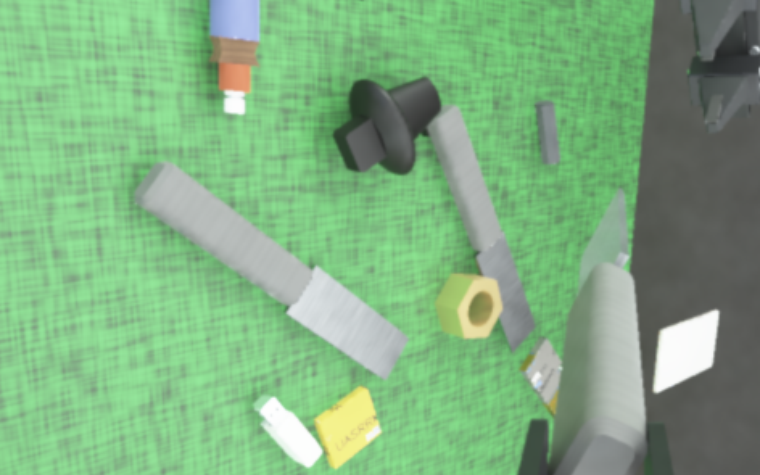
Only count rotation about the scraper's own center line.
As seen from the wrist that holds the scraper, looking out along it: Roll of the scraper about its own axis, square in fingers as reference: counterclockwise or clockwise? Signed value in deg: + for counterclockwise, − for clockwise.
-26

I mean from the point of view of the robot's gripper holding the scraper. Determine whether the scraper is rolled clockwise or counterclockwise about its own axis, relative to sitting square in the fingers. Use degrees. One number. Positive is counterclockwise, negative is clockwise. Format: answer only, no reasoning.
-26

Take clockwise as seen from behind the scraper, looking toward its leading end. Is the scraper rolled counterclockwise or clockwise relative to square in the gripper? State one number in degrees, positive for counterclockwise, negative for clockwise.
-26
